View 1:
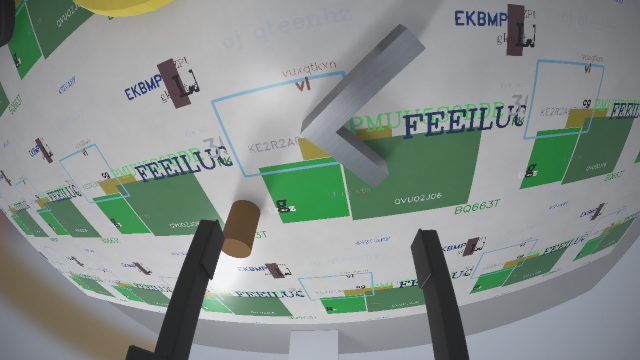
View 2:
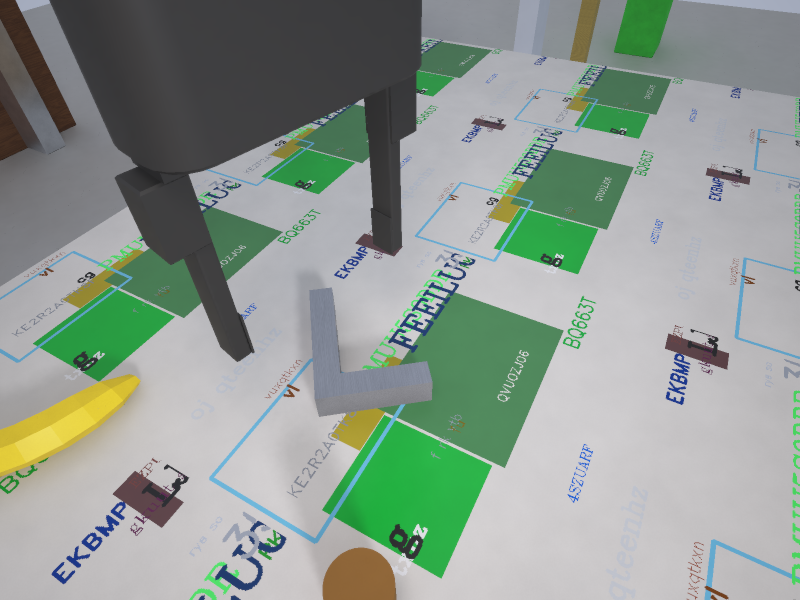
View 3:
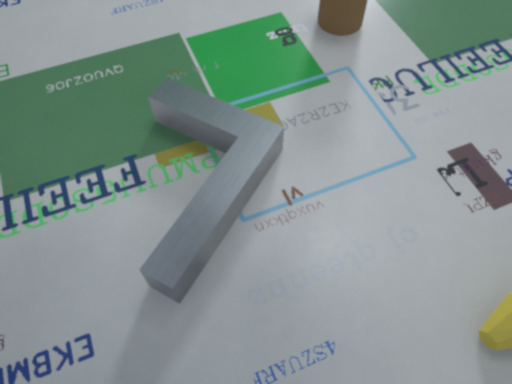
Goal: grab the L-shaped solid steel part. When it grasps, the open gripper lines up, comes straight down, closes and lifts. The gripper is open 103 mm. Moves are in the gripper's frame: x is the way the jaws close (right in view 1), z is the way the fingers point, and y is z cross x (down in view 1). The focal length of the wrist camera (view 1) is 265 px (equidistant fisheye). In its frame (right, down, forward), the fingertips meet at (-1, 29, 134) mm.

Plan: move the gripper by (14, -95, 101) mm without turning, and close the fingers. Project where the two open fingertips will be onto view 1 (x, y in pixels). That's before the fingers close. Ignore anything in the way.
(271, 11) and (424, 23)

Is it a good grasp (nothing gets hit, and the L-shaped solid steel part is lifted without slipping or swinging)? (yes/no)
no

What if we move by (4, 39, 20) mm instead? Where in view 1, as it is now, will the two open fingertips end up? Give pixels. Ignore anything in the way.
(247, 242) and (397, 248)

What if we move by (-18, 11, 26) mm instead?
(210, 207) and (372, 215)

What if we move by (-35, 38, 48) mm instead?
(208, 208) and (340, 216)

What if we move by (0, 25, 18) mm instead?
(238, 232) and (397, 239)

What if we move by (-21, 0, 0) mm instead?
(188, 225) and (377, 237)

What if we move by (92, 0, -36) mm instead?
(405, 299) and (556, 276)

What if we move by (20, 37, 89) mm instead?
(283, 177) and (401, 182)

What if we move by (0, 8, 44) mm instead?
(243, 186) and (397, 193)
